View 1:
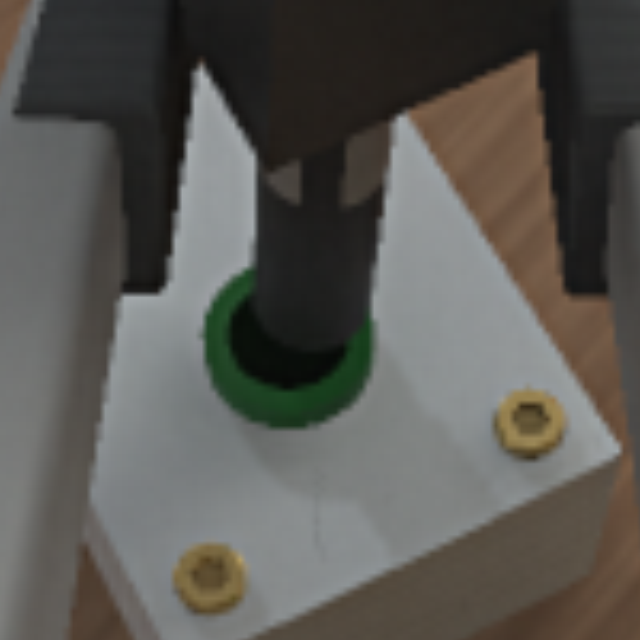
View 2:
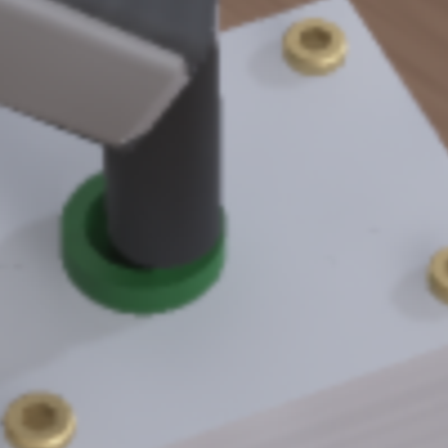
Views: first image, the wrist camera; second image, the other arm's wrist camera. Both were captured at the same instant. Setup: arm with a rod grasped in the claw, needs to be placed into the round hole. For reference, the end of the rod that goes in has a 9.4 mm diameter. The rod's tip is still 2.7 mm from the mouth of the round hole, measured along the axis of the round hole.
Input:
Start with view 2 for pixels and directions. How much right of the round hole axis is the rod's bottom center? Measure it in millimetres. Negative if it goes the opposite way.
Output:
+1.8
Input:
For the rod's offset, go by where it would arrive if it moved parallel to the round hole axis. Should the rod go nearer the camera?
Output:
No
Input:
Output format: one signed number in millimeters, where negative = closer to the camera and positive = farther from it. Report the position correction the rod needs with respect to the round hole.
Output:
2.0
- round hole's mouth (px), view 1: [288, 334]
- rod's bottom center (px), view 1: [312, 297]
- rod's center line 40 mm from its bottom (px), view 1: [334, 28]
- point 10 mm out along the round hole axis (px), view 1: [285, 277]
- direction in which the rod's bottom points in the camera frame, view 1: [-0.04, 0.62, 0.78]
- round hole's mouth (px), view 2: [143, 224]
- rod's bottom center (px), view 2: [164, 221]
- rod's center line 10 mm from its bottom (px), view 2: [161, 144]
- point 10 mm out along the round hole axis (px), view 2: [142, 143]
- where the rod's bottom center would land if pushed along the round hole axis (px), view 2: [164, 243]
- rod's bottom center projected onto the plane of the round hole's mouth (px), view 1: [312, 313]
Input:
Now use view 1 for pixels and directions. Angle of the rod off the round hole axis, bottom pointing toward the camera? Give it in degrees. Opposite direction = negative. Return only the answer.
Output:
-1
